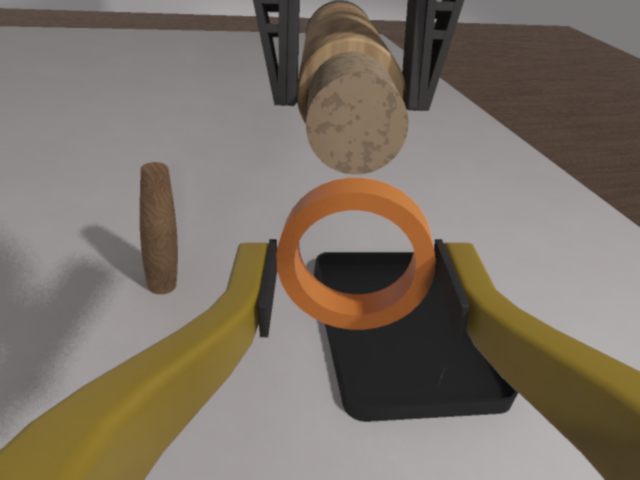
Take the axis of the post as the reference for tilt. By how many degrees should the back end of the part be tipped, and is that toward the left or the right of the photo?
5°, toward the right.
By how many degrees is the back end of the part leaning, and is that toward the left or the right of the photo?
5°, toward the left.
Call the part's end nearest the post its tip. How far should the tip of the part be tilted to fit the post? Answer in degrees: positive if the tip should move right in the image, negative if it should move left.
-5°
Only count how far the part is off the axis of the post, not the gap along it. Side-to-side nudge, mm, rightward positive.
3.8 mm
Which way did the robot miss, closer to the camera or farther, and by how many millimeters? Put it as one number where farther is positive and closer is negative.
+21.6 mm
